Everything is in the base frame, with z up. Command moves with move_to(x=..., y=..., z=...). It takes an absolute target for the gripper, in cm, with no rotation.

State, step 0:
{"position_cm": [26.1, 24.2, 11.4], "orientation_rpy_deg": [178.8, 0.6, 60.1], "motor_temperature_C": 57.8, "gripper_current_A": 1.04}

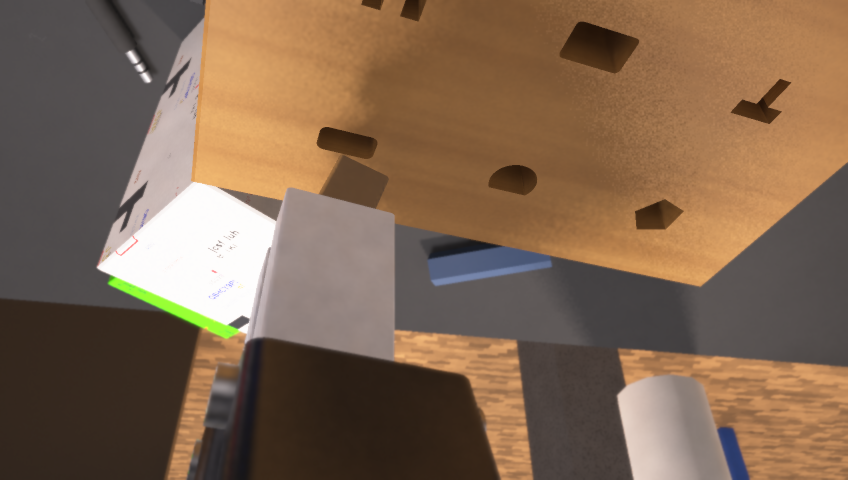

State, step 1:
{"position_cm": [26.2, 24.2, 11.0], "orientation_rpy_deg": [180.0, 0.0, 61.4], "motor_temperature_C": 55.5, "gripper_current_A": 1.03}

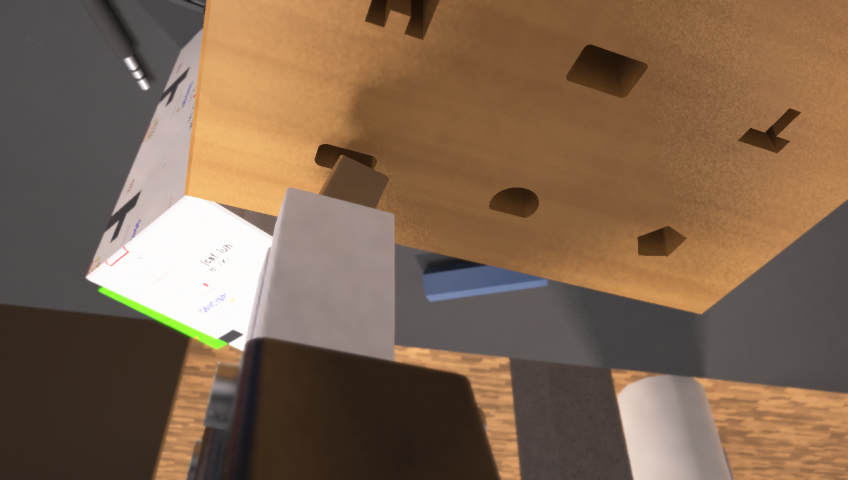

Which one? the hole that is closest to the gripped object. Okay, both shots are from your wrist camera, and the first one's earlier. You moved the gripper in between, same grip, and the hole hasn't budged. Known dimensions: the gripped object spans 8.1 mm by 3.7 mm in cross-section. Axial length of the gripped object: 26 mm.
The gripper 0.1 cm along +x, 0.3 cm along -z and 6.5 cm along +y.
move_to(x=26.3, y=30.7, z=10.7)
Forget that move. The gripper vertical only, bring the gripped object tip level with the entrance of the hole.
move_to(x=26.2, y=24.2, z=10.7)
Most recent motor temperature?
55.5 C
